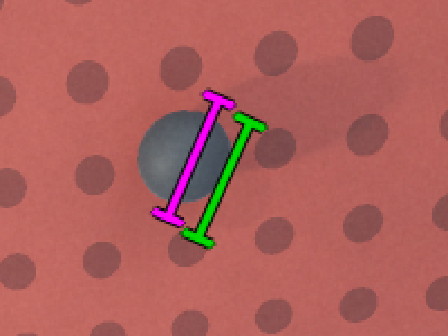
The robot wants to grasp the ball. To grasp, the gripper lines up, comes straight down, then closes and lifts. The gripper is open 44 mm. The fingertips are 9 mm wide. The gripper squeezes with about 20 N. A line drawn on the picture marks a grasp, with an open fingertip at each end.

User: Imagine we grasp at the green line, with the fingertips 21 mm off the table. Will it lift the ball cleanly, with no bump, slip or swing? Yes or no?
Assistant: No
